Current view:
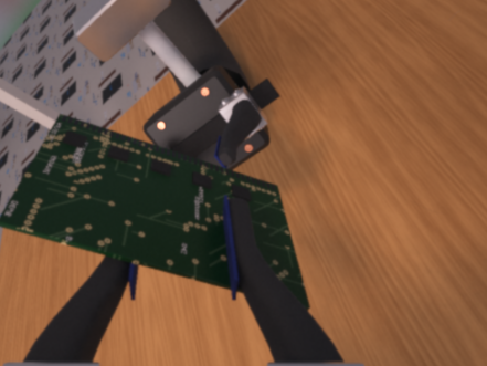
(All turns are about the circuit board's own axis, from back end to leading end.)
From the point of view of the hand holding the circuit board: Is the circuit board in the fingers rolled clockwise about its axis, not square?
Yes

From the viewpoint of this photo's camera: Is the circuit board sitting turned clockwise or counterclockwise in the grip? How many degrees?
Clockwise, 21°

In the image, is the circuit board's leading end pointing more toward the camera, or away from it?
Away
